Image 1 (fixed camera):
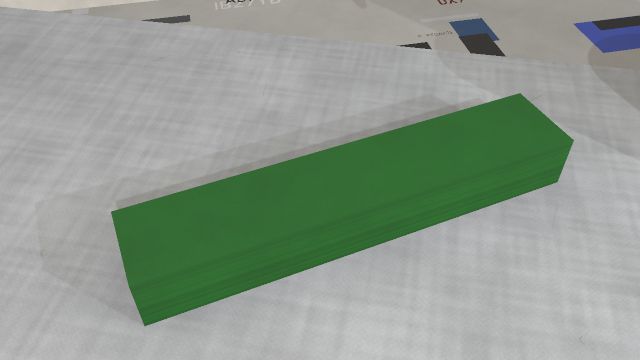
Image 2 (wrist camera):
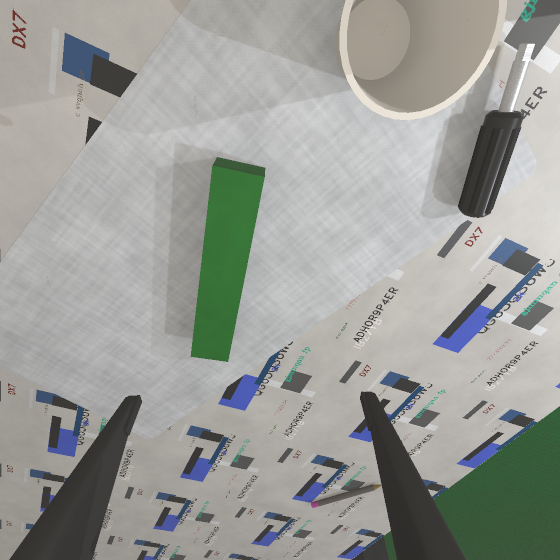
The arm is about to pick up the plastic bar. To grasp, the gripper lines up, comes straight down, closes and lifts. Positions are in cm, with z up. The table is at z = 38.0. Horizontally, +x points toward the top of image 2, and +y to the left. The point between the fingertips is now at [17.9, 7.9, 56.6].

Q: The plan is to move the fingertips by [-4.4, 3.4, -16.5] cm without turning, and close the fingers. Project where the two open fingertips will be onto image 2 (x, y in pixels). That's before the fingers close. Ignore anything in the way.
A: [172, 278] and [276, 277]

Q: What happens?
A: It's held firmly, and lifts cleanly.

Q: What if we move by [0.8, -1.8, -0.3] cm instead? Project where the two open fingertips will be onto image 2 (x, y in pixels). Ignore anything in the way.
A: [182, 380] and [403, 376]
